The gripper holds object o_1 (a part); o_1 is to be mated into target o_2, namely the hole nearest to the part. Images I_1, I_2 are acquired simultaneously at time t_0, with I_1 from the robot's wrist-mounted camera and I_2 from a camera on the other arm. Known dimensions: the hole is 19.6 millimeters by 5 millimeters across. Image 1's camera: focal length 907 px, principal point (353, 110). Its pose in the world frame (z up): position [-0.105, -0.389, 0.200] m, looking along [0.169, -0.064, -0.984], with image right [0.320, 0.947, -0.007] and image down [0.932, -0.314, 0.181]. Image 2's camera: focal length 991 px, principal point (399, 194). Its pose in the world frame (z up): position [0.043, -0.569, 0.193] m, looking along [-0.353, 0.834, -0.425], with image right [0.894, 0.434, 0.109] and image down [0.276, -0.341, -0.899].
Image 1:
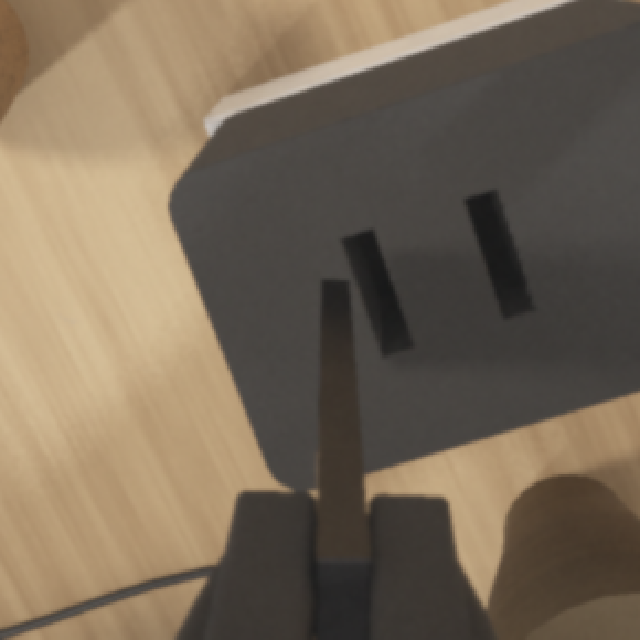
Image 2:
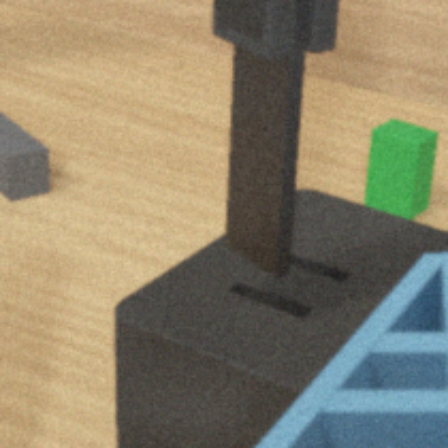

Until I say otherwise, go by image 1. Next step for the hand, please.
Swing the part's rear end 2° left and 2° to the far side, pivoting on its leading end. Turn it 20° counterclockwise, as seen from its rear end. Shift the part 6 mm right and 2 mm to the near side. Then guide it straight in.
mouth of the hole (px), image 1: (378, 294)
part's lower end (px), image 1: (333, 345)
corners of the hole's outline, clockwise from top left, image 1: (341, 239), (373, 229), (414, 348), (383, 357)
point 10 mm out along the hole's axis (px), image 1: (379, 322)
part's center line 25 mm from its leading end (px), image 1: (335, 437)
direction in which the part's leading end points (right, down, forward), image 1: [-0.03, -0.14, 0.99]
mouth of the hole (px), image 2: (270, 299)
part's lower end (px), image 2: (256, 260)
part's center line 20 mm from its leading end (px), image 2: (261, 174)
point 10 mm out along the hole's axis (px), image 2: (272, 260)
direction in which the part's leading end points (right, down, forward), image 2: [-0.11, 0.92, 0.38]
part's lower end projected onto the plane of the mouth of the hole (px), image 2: (253, 311)
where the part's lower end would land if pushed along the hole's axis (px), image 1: (335, 306)

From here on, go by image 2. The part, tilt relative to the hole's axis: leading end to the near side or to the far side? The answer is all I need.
near side

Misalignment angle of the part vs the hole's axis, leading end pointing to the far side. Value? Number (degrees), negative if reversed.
-3
